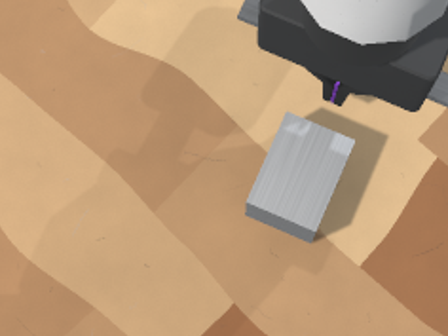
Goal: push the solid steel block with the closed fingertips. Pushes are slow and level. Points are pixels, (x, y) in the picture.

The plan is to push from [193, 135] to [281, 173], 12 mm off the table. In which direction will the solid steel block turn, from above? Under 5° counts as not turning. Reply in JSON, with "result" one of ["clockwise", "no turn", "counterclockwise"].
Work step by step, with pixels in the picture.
In the picture, it goes mostly right.
The center of mass is at [299, 178].
The push's line passes through the center of mass.
Pushing right, through the center of mass, slides it with almost no turn.
Answer: {"result": "no turn"}
